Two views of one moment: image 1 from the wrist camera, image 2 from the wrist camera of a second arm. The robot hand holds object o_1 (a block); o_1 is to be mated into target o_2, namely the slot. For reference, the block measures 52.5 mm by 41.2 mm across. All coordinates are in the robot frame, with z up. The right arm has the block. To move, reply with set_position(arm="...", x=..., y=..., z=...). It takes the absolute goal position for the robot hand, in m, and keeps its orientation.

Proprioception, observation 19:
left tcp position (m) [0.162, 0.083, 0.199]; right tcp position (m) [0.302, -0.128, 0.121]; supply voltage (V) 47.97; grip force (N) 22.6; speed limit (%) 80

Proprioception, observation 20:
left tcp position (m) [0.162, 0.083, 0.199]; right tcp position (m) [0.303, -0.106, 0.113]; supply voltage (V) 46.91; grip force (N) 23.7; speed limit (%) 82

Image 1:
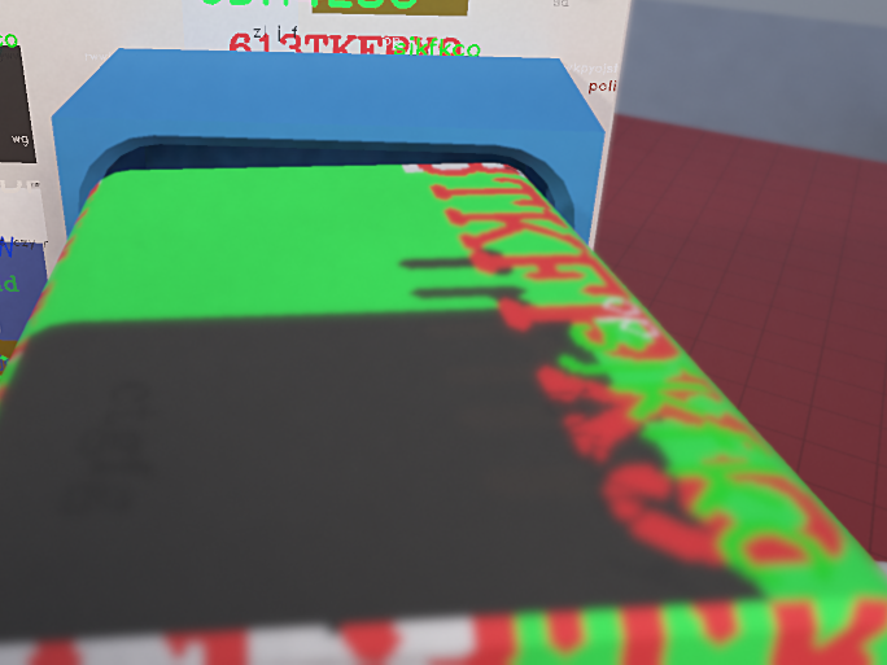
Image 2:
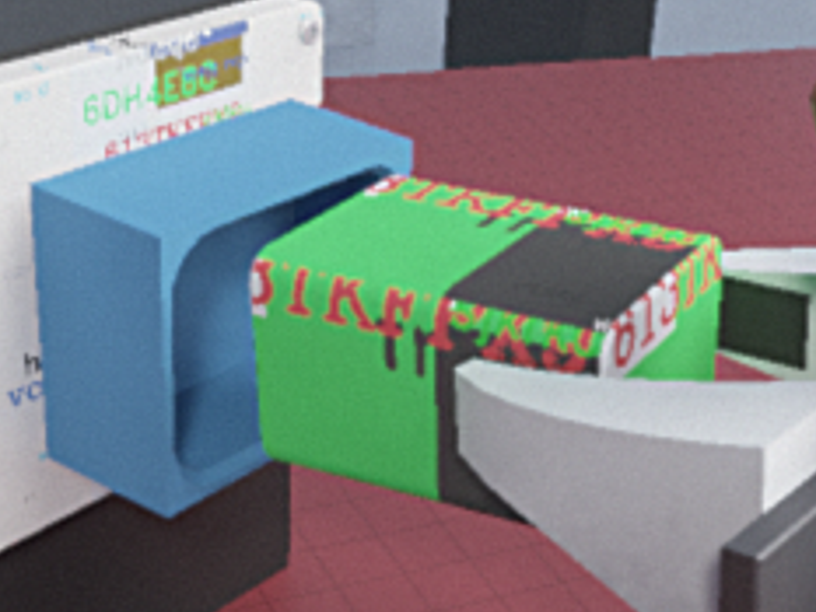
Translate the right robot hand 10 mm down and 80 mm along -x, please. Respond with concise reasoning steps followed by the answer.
Now at [0.303, -0.106, 0.113]
Move by [-0.080, 0.000, -0.010]
x: 0.303 - 0.080 = 0.223
y: -0.106 + 0.000 = -0.106
z: 0.113 - 0.010 = 0.103
Answer: set_position(arm="right", x=0.223, y=-0.106, z=0.103)

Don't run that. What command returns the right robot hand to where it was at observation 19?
set_position(arm="right", x=0.302, y=-0.128, z=0.121)
